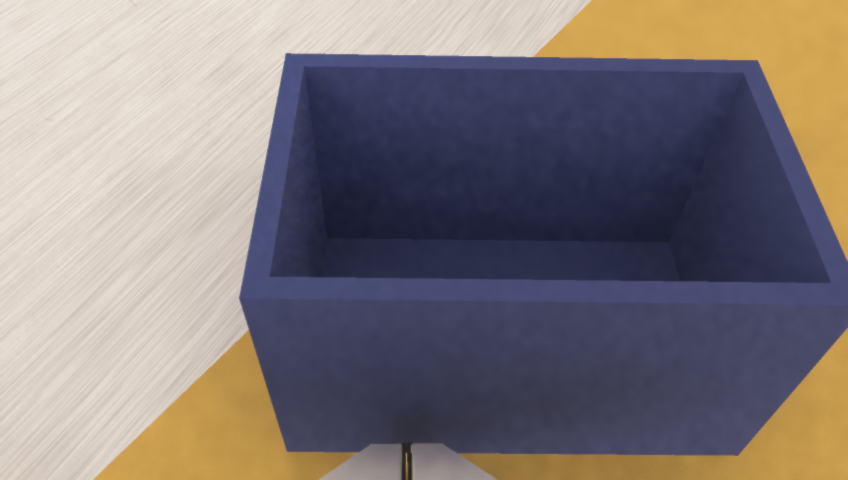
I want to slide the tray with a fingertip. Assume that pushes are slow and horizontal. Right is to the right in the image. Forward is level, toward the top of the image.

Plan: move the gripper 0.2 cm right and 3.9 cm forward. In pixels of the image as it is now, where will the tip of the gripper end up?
(417, 306)

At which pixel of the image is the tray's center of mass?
(515, 272)

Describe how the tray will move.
It slides, and turns clockwise by about 25° (seen from above).
